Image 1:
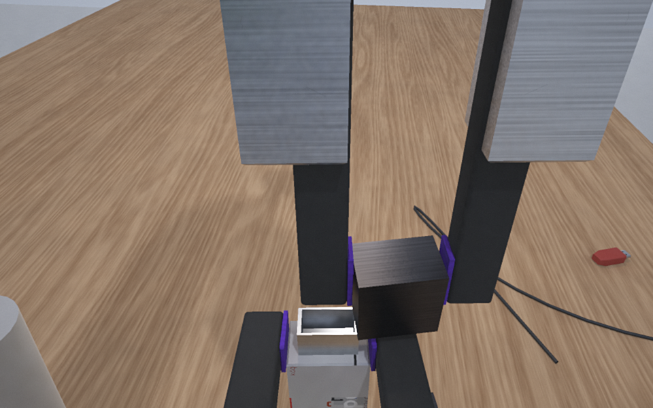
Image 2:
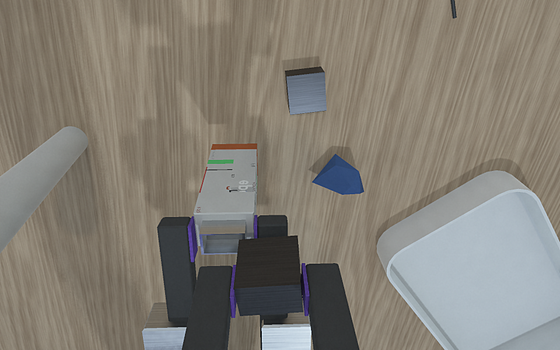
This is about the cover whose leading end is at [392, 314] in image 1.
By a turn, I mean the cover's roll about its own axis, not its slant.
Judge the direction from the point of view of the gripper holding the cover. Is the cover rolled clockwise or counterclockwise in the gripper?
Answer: counterclockwise
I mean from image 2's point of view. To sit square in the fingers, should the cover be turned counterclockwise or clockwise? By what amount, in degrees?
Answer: clockwise, 6°
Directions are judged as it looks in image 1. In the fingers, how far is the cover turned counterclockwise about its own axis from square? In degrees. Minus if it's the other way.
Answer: 6
